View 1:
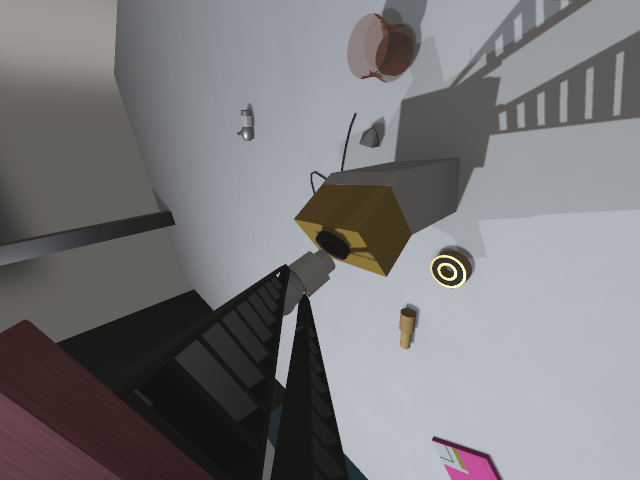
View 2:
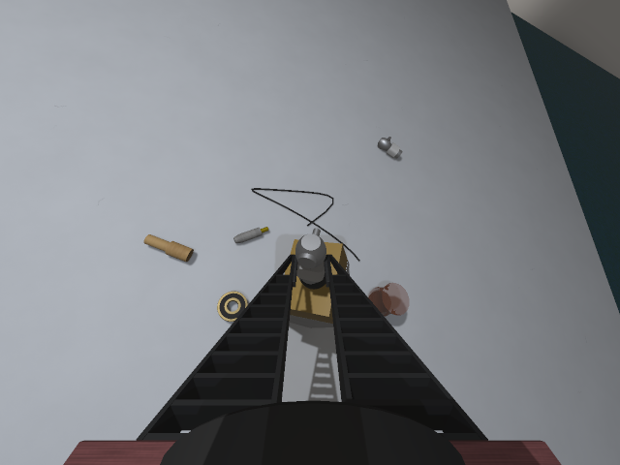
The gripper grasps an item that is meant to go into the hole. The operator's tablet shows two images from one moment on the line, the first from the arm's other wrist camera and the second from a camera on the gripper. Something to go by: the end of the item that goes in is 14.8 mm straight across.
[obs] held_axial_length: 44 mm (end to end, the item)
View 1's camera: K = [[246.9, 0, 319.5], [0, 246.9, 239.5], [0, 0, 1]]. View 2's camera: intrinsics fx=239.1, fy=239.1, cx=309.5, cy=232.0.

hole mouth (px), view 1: (330, 248)
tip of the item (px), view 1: (327, 258)
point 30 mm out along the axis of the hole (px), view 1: (302, 288)
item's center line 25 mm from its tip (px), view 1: (294, 284)
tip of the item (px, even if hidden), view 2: (310, 274)
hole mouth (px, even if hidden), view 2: (313, 272)
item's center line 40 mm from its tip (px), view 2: (310, 245)
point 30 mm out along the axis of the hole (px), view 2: (301, 256)
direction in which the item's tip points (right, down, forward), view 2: [0.00, 0.58, 0.82]
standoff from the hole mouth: 8 mm
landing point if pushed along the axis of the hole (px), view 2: (313, 278)
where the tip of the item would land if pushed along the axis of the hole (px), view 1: (334, 249)

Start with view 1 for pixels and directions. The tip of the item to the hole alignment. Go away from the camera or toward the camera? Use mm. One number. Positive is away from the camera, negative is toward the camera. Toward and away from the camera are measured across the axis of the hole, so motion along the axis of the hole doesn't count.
4

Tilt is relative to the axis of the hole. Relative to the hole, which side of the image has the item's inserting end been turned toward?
Right

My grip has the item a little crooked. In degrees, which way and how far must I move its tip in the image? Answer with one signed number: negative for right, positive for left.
15°

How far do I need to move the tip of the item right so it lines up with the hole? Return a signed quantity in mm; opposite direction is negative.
-2

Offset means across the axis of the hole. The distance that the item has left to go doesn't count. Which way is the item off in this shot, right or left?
It's off to the right.

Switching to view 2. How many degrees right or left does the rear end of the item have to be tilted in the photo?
15° left.

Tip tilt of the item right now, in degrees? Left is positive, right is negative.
+15°
